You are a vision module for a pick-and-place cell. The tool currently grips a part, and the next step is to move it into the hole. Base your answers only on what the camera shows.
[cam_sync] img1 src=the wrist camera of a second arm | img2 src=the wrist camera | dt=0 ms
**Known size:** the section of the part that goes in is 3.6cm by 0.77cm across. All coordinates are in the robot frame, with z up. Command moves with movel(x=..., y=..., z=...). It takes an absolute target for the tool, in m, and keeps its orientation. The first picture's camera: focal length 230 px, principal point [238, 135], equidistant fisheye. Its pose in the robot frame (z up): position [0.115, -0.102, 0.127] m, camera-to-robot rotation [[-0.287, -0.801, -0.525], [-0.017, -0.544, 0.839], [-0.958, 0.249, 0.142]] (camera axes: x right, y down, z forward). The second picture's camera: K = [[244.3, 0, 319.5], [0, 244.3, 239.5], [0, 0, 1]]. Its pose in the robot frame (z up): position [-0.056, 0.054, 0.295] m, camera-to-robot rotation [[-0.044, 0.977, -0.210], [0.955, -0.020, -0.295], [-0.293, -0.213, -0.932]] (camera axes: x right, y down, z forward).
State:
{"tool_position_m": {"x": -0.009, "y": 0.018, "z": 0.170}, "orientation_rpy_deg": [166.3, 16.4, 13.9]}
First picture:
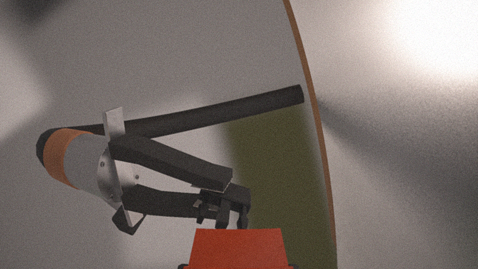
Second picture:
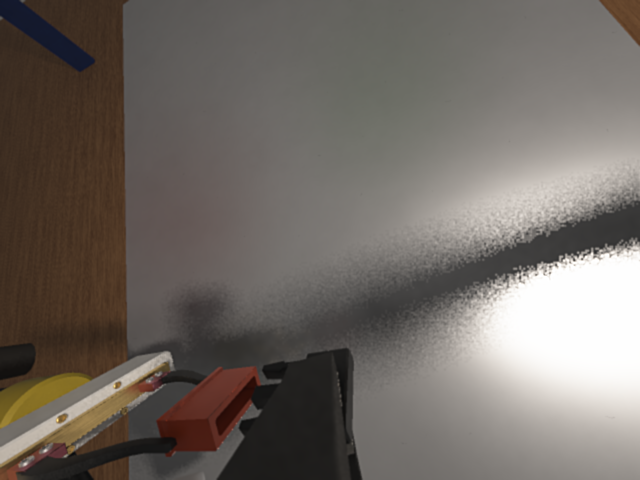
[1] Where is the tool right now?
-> {"x": -0.009, "y": 0.018, "z": 0.170}
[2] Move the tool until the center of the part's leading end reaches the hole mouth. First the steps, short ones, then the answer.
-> Now at {"x": -0.009, "y": 0.018, "z": 0.170}
Move by {"x": 0.010, "y": -0.018, "z": -0.014}
x: -0.009 + 0.010 = 0.001
y: 0.018 - 0.018 = 0.000
z: 0.170 - 0.014 = 0.156
Answer: movel(x=0.001, y=0.000, z=0.156)
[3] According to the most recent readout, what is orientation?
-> [166.3, 16.4, 13.9]
